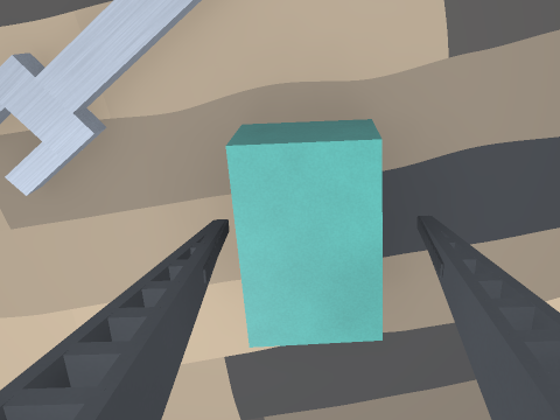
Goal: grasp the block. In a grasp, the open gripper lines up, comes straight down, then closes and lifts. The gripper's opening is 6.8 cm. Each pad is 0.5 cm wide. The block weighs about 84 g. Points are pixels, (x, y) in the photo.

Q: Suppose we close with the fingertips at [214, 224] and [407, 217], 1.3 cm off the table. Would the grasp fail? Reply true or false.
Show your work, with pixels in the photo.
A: Way in: clear.
The fingers overlap it by 1.5 cm from their tips.
Width at the pads: 4.6 cm
Once gripped, the pads press on it head-on.
Weight: about 84 g
Center of mass: [311, 231], 0.4 cm horizontally from the middle of where it's gripped
The pads can hold that.
Answer: false
